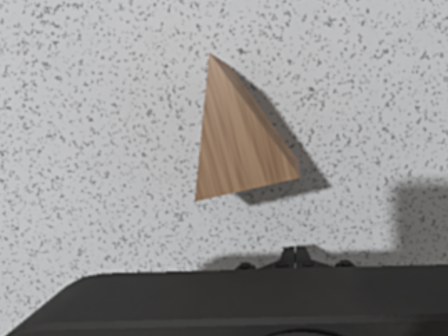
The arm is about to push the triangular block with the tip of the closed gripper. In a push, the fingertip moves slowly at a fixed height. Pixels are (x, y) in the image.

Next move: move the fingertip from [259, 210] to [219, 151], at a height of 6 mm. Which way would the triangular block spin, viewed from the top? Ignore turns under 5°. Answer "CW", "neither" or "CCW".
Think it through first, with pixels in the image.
In the image, it goes mostly up.
The center of mass is at [242, 141]. Projected to the push's height, it's at [246, 137].
The push's line passes left of the center of mass.
Pushing up, left of the center of mass, turns it clockwise.
Answer: CW
